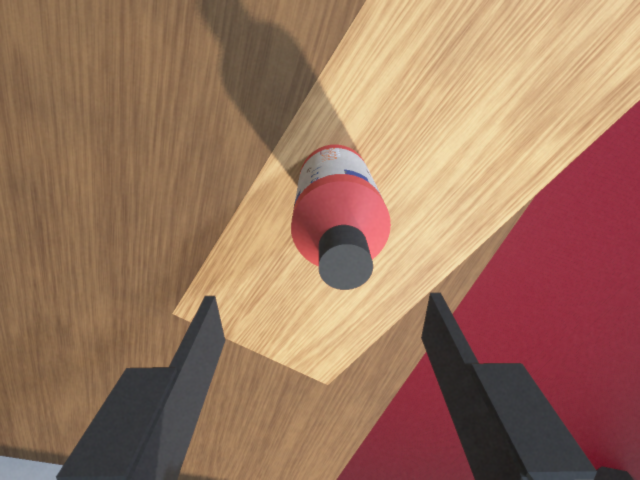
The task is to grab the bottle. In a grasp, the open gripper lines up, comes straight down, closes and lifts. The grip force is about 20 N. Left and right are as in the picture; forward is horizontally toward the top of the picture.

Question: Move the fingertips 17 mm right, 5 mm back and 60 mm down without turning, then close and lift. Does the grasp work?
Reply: Yes.

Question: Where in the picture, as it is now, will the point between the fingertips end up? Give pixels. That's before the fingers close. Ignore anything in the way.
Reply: (351, 250)

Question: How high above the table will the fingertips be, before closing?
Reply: 123 mm

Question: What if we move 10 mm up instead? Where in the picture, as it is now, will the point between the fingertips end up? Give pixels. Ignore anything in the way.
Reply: (323, 334)

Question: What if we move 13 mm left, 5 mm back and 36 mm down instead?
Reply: (295, 274)
